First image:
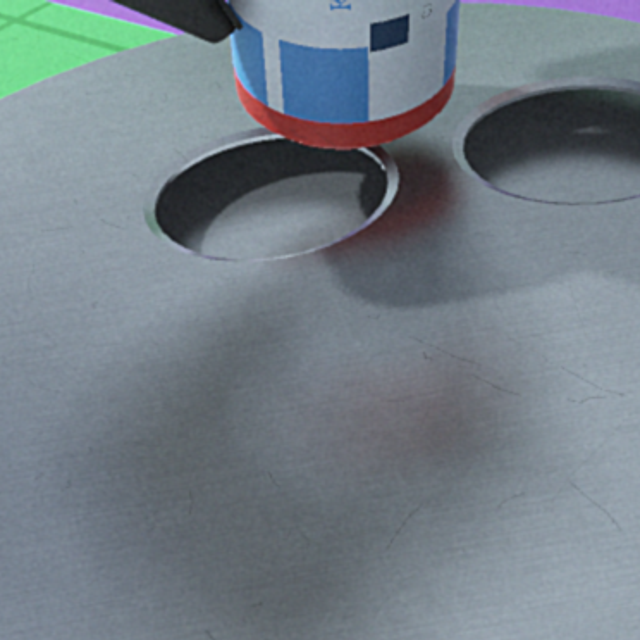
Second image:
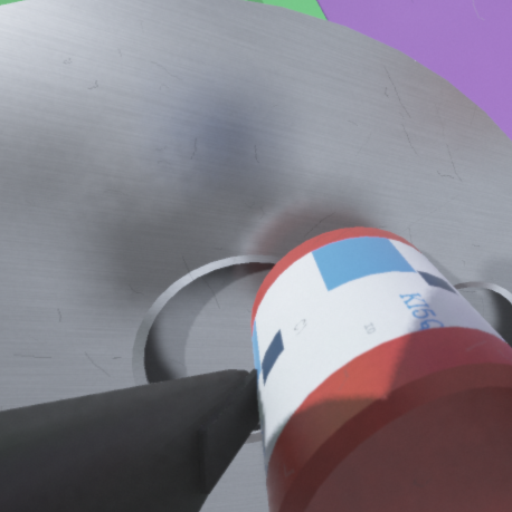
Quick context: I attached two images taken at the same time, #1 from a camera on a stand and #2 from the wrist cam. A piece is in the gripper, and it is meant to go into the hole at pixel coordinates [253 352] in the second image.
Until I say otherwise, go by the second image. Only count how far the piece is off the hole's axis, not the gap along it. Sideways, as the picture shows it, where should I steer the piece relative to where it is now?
Further left
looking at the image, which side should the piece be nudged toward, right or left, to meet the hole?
left
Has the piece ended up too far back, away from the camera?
No
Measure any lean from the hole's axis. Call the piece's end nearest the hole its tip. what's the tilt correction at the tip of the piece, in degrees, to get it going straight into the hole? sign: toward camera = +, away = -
-11.3°
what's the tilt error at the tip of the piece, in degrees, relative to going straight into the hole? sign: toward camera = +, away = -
+11.3°
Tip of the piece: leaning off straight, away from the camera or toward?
Toward
